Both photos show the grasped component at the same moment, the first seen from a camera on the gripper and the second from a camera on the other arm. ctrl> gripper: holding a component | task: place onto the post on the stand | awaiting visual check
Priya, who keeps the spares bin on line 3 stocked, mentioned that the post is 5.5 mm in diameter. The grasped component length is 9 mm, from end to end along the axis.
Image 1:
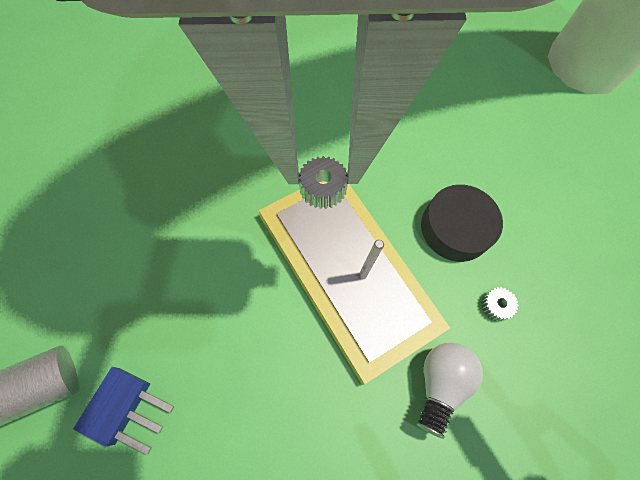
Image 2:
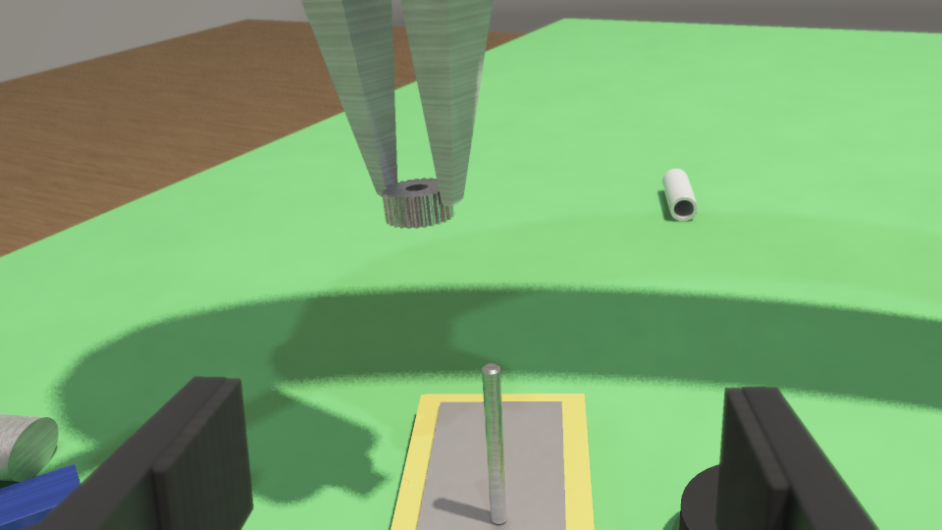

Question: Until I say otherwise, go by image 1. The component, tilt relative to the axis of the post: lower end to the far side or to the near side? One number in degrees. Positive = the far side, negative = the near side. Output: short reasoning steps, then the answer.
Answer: Lower end at (323, 188)
10 mm back along its center line: (323, 176)
If it were straight, that would be at (324, 176)
The difference has a component of 0.3 px to the far side
At about 2.06 px/mm, that's 0.3 / 2.06 = 0.1 mm
Its tail end leans asin(0.1 / 10) = 1° that way, so its lower end points to the near side
=> -1

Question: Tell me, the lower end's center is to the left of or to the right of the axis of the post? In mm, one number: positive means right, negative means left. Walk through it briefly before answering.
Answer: Lower end at (323, 188), post at (379, 243)
Gap along the axis ≈ 37.4 mm
Pushed straight on, it lands at (318, 222)
Its miss has a component of 64.3 px left
Scale that way ≈ 1.9 px/mm
Offset = 64.3 / 1.9 = 33.8 mm
=> -33.8

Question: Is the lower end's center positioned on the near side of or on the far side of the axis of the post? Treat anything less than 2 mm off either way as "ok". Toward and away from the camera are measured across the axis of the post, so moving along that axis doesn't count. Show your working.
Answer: Image 1: lower end at (323, 188), post at (379, 243)
Image 2: lower end at (420, 217), post at (490, 367)
Let g be the gap along the axis, d the offset away from image 1's camera, and s the offset to the right in image 1
s ≈ -33.8 mm
In image 1 it looks 10.6 mm out along the axis: 0.41 g + 0.9 d + 0.17 s = 10.6
In image 2 it looks 46.5 mm out along the axis: 0.85 g + 0.31 d - 0.43 s = 46.5
Solving: g = 37.2 mm, d = 1.2 mm
=> ok
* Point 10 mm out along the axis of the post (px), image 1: (383, 236)
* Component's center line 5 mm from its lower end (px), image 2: (418, 201)
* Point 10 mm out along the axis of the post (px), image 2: (489, 337)
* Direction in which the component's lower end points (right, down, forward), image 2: [0.09, 0.93, 0.36]
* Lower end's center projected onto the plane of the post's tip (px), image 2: (429, 324)

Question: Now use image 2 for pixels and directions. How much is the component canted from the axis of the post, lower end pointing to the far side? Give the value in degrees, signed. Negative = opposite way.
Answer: -4

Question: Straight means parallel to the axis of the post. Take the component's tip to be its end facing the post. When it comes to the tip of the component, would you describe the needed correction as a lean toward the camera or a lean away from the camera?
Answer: Away
